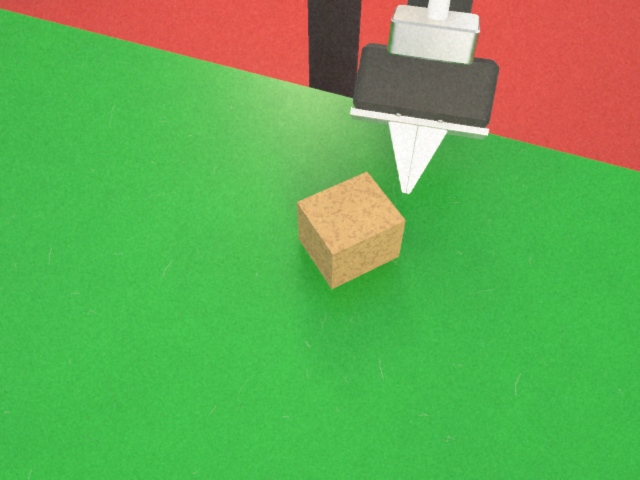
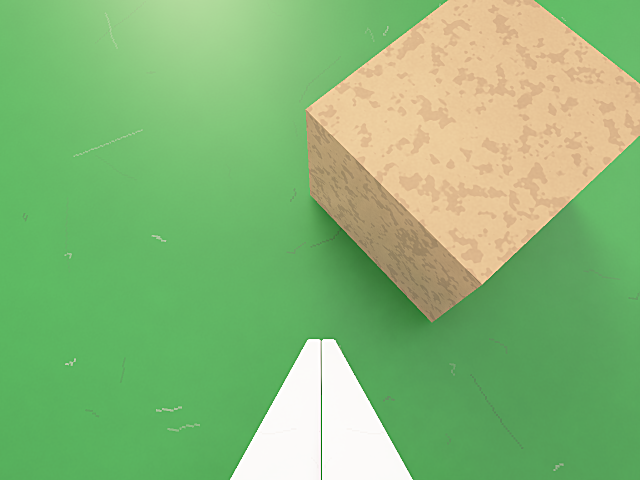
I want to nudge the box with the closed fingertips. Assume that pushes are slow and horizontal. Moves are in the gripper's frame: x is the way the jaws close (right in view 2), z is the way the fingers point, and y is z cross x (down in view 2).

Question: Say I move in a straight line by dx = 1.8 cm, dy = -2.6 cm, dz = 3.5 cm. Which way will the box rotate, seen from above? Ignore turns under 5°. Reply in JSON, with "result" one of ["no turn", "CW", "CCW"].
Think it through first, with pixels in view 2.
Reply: The push goes from (321, 350) to (384, 194).
In view 2, it goes mostly up.
The center of mass is at (459, 158). Projected to the push's height, it's at (454, 167).
The push's line passes left of the center of mass.
Pushing up, left of the center of mass, turns it clockwise.
Answer: {"result": "CW"}

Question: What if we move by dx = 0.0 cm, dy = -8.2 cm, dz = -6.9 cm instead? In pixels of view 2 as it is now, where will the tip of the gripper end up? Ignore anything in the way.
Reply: (321, 260)
